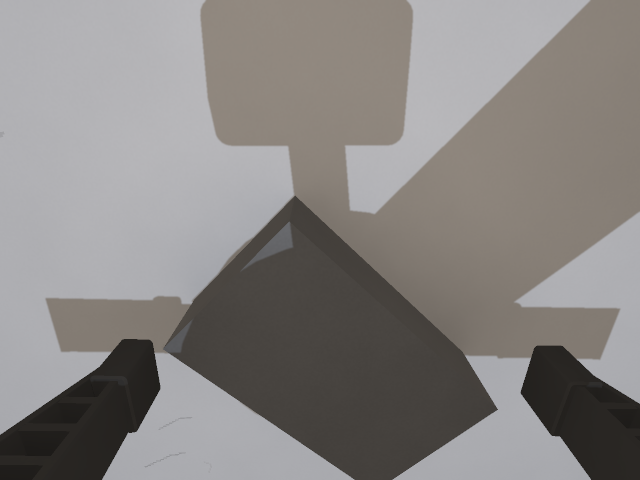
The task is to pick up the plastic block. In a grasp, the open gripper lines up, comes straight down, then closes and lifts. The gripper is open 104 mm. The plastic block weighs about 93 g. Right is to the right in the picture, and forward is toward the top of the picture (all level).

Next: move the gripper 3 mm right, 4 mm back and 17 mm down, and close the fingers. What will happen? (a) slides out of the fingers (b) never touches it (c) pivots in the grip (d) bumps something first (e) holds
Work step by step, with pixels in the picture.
Open fingertips: (191, 338) and (502, 342)
Their height above the table: 6 mm
Way in: clear.
The fingers overlap it by 20 mm from their tips.
Width at the pads: 85 mm
Once gripped, the pads press on it about 20° from head-on.
Weight: about 93 g
Center of mass: (335, 350), 2 mm horizontally from the middle of where it's gripped
The pads can hold that.
Answer: e

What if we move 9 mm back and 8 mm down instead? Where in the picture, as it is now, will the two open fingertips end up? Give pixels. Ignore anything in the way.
(173, 370) and (505, 375)

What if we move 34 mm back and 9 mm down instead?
(186, 428) and (489, 431)

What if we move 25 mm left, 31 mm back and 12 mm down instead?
(114, 415) and (417, 418)

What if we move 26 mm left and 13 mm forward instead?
(47, 324) and (440, 331)

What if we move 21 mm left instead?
(81, 365) and (453, 370)
